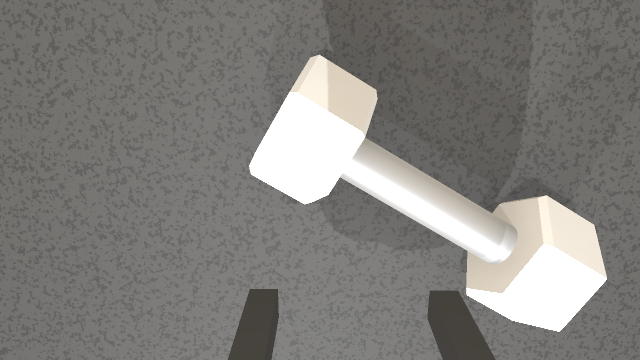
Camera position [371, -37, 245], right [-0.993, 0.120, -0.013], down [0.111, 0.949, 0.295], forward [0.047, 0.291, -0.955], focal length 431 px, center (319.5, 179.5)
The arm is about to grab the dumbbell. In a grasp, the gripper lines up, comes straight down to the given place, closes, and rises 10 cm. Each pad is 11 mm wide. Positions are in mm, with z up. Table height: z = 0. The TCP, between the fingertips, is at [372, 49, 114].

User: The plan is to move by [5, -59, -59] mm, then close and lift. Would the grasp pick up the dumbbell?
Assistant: No

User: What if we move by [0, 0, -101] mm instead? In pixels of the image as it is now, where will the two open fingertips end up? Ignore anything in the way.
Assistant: [296, 202] and [388, 203]
